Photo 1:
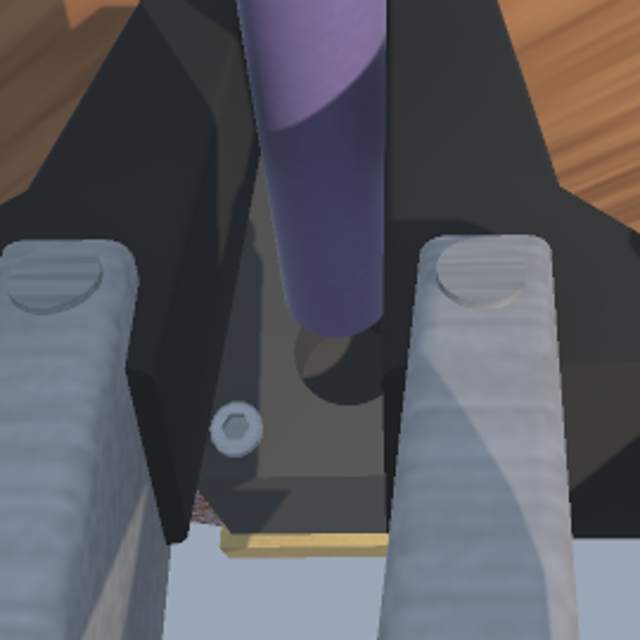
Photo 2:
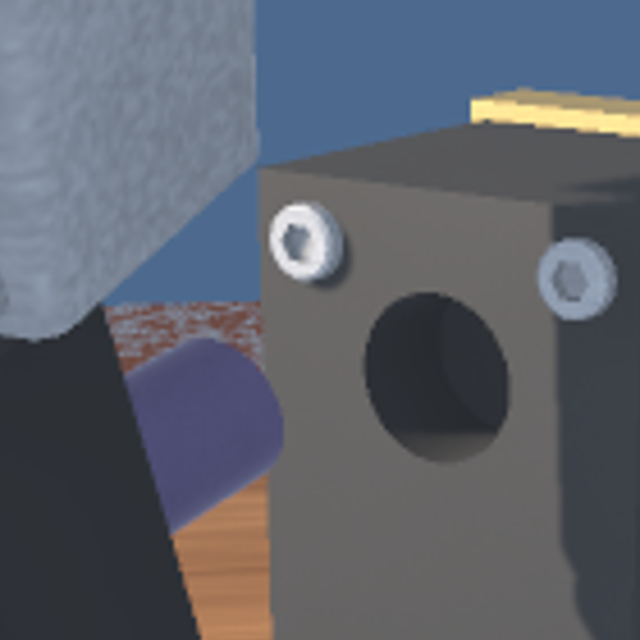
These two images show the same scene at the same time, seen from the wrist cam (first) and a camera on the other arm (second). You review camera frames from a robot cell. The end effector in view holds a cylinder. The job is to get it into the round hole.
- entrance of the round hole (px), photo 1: [349, 349]
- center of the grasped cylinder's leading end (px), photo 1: [338, 289]
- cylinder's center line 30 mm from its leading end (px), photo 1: [320, 94]
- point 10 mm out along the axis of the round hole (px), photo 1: [346, 321]
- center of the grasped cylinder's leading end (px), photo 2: [220, 410]
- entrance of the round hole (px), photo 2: [435, 378]
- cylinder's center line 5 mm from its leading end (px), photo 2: [178, 436]
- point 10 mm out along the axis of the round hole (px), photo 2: [367, 404]
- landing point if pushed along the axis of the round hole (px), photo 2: [433, 337]
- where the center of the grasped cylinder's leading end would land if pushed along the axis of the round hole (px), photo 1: [350, 376]
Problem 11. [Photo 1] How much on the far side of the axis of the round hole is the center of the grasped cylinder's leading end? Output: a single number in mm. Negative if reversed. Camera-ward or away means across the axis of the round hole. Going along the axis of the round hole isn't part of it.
-3.5
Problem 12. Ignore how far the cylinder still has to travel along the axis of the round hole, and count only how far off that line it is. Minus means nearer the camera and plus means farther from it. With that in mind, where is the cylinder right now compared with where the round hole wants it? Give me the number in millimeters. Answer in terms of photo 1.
-3.5 mm
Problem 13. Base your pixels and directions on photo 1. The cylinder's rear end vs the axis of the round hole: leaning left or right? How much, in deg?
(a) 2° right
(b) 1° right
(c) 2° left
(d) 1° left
a
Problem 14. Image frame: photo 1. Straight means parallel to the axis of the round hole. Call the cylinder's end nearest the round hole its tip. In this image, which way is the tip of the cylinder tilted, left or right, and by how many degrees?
Left, 2 degrees
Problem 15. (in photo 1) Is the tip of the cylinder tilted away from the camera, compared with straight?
No
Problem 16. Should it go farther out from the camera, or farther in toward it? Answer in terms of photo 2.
Farther out from the camera, 1.3 mm.
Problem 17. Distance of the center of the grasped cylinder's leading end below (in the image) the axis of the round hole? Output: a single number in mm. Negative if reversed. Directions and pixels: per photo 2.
-3.3
